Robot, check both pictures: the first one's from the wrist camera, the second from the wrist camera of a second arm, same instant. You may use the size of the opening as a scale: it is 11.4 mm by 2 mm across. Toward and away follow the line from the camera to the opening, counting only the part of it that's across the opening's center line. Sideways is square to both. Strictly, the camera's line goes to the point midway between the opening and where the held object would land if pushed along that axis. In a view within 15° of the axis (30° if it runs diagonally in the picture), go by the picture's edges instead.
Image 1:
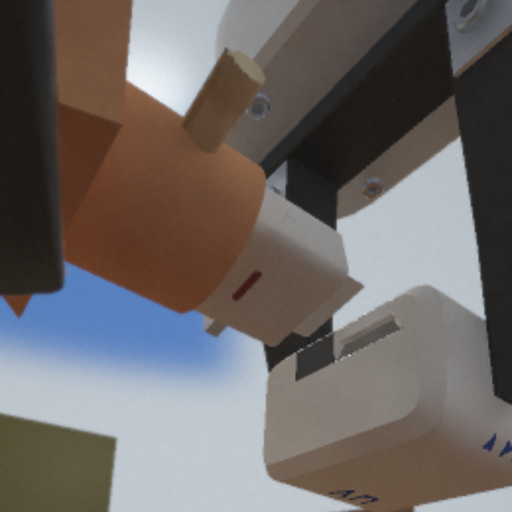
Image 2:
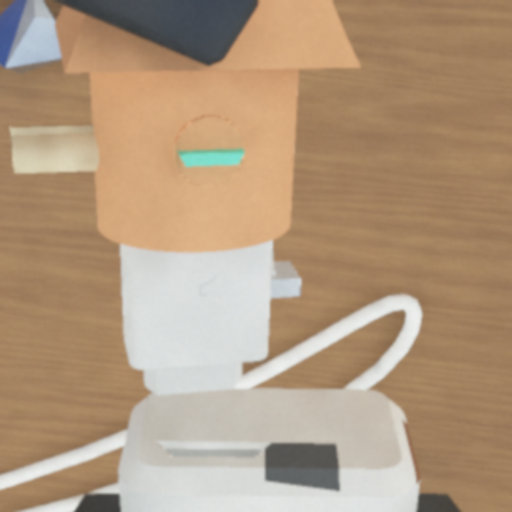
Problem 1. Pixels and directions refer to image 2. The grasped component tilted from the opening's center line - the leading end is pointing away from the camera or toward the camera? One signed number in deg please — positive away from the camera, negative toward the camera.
1

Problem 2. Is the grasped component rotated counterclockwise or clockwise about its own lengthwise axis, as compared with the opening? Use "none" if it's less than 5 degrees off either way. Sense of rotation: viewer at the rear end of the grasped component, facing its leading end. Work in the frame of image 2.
counterclockwise

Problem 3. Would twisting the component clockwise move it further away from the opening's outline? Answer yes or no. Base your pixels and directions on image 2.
No

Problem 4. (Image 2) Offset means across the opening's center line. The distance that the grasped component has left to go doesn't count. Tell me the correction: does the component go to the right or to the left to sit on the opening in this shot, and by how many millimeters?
To the right, 2.0 millimeters

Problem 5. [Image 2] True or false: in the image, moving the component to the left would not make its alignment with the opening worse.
False
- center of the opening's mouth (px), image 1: (364, 337)
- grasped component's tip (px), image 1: (334, 308)
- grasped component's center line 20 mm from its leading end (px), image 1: (208, 240)
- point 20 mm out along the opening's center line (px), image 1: (254, 279)
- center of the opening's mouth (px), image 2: (213, 449)
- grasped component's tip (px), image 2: (194, 388)
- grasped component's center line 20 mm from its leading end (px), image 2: (195, 216)
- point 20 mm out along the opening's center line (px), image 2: (211, 289)
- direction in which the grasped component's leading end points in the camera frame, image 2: [-0.02, 0.87, 0.50]
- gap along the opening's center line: 8.1 mm
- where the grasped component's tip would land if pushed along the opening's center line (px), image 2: (196, 449)
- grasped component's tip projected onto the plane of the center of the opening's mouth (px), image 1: (375, 331)

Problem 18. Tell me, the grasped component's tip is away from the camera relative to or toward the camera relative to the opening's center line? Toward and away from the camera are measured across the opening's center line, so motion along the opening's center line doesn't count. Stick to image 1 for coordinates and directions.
toward
